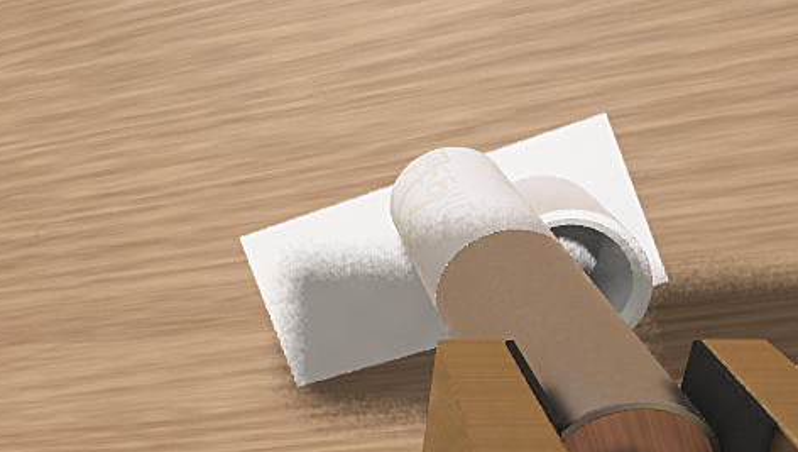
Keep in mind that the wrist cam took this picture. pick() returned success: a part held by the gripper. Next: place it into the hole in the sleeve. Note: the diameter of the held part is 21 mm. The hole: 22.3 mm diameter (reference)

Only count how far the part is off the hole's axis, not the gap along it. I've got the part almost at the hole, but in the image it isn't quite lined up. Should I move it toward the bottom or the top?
bottom
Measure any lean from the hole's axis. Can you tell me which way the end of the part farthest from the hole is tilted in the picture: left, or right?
Right
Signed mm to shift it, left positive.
-24.5 mm
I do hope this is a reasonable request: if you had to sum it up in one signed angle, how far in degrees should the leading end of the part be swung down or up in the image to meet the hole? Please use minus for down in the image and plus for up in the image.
-15°
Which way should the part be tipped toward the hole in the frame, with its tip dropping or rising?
dropping
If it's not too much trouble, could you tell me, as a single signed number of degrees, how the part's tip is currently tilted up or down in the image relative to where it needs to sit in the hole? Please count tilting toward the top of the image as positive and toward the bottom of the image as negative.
+15°
